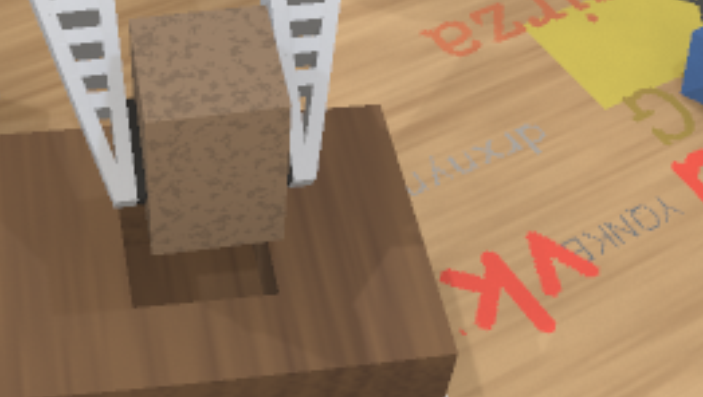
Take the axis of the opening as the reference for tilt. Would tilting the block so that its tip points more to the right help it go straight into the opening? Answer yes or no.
no

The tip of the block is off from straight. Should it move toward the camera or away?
toward

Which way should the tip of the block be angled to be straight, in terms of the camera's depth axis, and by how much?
Toward the camera, 3°

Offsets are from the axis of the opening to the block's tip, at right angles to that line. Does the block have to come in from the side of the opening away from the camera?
Yes

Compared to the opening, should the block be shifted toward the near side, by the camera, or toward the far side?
Toward the near side, 3.3 mm.

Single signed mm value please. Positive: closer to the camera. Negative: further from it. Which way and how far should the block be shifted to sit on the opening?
3.3

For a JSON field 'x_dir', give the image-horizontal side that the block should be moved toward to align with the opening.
left
